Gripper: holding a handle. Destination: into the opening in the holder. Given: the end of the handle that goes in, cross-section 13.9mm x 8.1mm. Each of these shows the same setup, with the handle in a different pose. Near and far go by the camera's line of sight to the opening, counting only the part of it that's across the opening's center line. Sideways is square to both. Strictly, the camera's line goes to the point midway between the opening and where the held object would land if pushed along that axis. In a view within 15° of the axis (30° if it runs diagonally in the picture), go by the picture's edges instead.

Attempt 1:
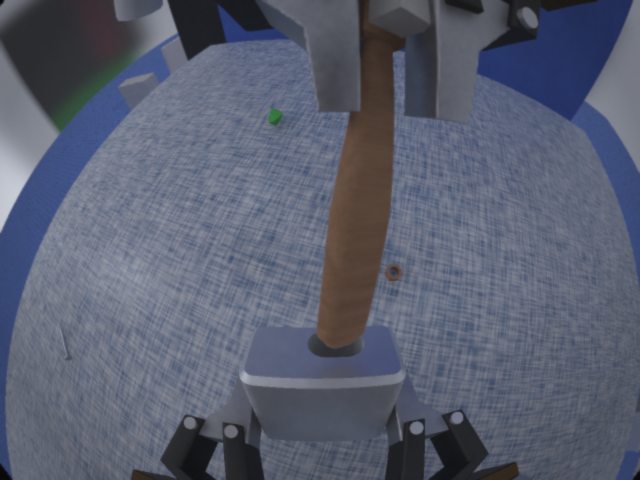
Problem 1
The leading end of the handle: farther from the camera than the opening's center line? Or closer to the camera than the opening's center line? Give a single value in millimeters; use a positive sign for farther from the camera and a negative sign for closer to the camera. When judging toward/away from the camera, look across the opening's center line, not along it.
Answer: -6

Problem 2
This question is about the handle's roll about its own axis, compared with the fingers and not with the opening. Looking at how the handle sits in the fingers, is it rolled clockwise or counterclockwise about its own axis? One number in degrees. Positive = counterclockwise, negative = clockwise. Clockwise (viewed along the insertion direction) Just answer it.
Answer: 27

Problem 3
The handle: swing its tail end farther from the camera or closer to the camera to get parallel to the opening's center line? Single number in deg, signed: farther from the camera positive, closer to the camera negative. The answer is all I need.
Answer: -1

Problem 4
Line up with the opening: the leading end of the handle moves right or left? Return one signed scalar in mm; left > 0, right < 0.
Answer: 1

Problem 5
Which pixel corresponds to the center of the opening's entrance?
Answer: (335,343)

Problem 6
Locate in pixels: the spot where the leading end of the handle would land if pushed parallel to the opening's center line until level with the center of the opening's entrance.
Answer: (338,356)

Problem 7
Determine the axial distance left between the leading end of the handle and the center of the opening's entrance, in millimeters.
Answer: 7

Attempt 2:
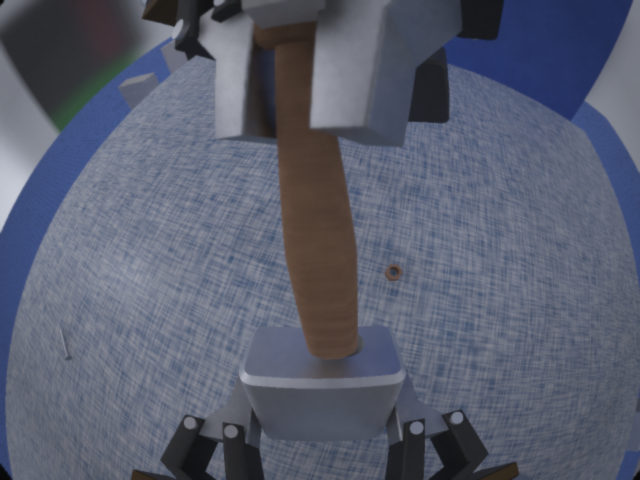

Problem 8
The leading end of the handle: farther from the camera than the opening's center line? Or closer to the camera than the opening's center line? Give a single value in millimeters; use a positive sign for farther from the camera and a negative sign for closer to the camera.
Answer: -6

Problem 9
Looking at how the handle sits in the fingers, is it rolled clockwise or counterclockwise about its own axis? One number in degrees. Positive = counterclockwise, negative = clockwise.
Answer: 29

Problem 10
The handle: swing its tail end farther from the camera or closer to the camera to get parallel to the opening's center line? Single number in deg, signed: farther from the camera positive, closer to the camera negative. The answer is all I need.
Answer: 10

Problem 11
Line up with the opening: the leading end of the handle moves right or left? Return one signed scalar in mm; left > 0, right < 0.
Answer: -1

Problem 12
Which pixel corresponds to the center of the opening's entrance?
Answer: (335,343)

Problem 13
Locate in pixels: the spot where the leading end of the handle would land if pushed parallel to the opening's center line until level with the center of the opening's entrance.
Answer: (333,356)

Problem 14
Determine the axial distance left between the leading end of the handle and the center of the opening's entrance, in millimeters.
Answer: 2

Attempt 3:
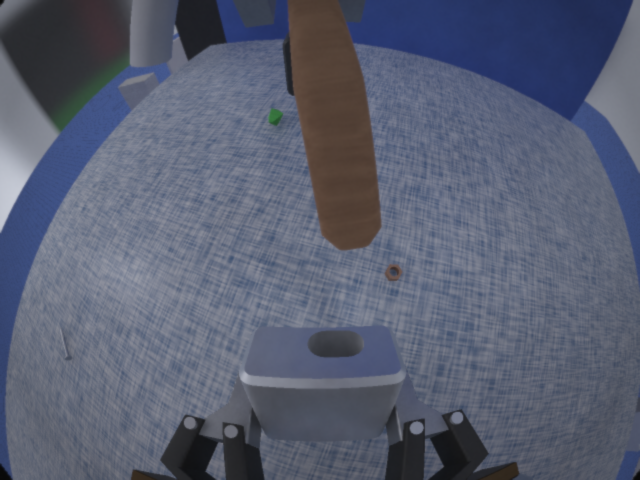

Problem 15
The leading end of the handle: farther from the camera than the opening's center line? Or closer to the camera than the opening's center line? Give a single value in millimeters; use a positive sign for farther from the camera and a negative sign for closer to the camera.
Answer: -1

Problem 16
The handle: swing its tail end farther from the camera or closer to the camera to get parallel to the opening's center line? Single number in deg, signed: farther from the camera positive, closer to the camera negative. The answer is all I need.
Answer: 6

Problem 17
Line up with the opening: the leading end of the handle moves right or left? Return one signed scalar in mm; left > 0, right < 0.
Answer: 4

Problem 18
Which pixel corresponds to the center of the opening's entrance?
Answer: (335,343)

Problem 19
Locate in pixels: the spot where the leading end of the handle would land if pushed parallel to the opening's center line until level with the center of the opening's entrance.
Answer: (347,346)

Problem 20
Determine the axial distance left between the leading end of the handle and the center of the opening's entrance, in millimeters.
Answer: 34

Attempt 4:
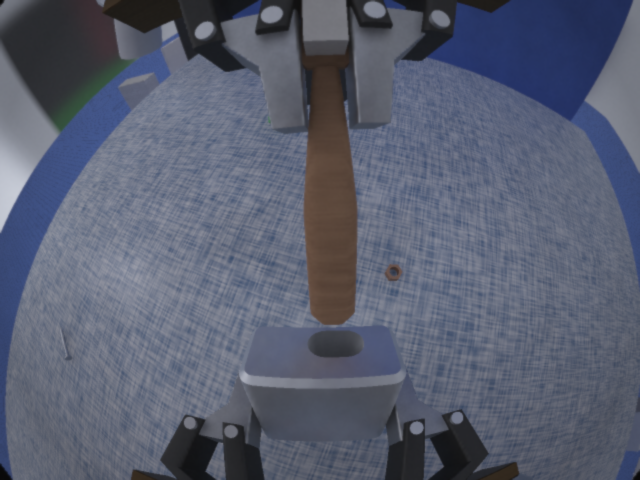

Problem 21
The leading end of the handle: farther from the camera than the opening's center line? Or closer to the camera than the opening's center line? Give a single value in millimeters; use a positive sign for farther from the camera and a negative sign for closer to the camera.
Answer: 6

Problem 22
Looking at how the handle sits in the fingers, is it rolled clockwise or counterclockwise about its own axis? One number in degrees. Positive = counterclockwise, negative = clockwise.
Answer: 0

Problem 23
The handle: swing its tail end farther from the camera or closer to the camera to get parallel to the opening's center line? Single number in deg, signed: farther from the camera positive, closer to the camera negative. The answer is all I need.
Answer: 0

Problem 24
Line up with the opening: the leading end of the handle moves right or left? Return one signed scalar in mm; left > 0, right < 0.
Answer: -1

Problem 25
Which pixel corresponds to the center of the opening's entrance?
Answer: (335,343)

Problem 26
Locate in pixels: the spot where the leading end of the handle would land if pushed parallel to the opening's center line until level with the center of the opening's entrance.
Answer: (332,329)

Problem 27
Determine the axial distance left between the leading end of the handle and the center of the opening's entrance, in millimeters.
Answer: 4

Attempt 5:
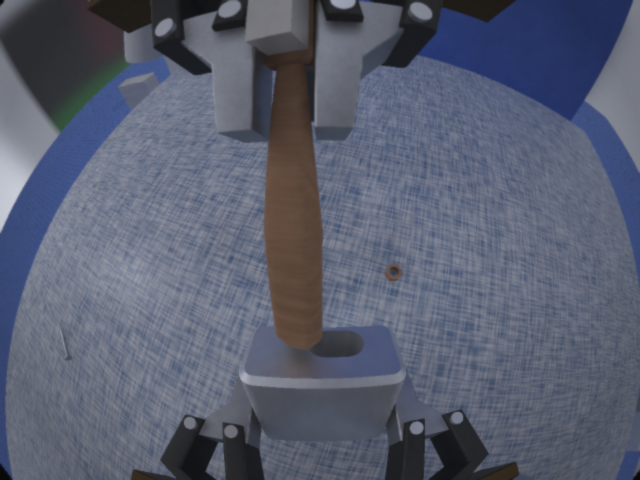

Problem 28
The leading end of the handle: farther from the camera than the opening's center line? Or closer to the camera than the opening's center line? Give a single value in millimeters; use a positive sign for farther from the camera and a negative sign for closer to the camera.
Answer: -2

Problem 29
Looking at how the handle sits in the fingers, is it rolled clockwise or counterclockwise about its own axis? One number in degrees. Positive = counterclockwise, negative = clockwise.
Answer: -16

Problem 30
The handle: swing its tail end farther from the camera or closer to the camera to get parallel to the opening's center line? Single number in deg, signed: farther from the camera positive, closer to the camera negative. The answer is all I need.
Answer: 0

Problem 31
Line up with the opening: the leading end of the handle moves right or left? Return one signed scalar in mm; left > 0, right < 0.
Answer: -11

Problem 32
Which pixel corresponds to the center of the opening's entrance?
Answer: (335,343)

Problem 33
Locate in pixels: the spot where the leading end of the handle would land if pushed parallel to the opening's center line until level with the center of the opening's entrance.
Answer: (299,347)

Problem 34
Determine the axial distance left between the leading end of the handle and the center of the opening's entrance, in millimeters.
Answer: 2

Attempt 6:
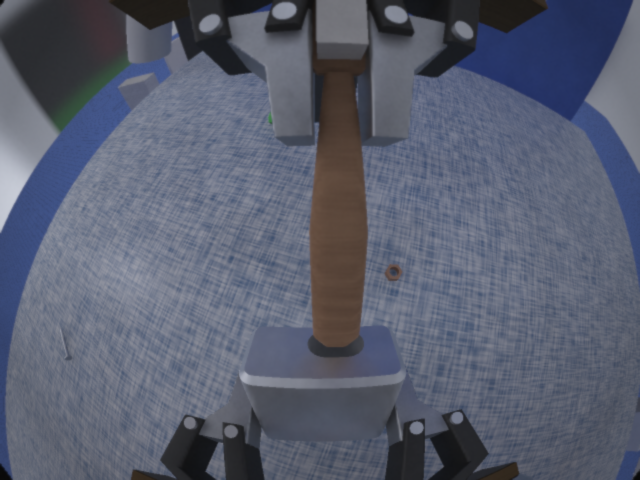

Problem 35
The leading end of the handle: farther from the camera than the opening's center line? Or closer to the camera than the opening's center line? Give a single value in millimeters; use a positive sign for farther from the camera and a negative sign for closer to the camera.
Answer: 0

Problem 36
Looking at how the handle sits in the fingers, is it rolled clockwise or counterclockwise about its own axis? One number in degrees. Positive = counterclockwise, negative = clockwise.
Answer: 0

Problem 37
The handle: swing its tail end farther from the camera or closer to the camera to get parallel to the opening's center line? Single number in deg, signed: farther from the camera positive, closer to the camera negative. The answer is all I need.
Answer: 0

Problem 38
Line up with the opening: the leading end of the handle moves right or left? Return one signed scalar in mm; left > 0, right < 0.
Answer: 0

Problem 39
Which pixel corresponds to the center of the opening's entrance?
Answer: (335,343)

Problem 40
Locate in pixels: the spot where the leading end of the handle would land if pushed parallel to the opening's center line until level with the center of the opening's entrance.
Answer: (335,343)

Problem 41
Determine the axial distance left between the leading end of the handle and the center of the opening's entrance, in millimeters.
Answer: 1

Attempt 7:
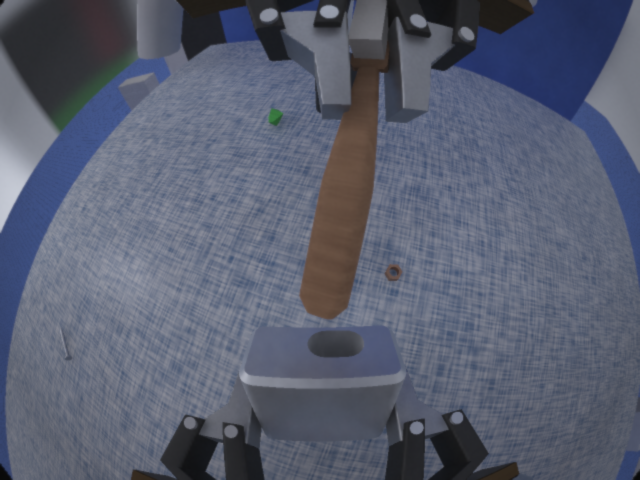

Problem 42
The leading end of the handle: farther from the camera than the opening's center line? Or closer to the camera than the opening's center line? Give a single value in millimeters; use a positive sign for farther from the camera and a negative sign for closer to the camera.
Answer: 0

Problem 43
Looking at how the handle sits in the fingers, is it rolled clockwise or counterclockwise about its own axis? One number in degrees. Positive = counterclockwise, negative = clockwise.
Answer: -18

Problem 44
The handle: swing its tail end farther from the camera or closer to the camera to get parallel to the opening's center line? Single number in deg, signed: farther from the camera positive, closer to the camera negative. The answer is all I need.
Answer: -16

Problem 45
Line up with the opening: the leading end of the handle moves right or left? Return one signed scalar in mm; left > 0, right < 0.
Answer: -5

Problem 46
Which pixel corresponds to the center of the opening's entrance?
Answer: (335,343)

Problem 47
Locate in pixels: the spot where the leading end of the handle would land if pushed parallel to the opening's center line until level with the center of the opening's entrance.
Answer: (321,343)

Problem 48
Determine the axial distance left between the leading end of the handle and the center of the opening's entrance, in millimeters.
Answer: 12

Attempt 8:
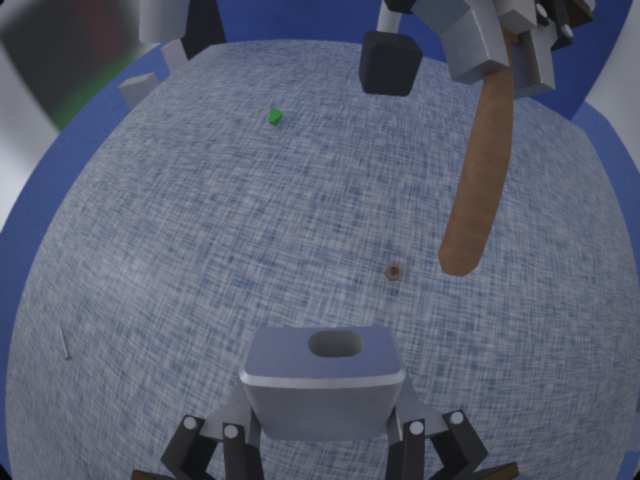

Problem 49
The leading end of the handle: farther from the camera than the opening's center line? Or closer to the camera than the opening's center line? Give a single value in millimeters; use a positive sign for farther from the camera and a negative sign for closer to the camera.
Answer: 13

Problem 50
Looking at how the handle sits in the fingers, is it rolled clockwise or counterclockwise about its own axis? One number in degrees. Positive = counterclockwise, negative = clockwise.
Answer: 0

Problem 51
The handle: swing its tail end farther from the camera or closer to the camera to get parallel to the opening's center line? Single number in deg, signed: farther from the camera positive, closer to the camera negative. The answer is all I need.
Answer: -5

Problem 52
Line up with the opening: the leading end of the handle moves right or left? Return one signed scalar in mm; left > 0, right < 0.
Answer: 31

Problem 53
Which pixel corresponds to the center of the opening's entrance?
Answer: (335,343)

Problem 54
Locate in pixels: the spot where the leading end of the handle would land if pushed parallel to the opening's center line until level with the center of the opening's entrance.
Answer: (436,332)

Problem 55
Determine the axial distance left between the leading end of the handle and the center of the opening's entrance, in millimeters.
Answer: 23
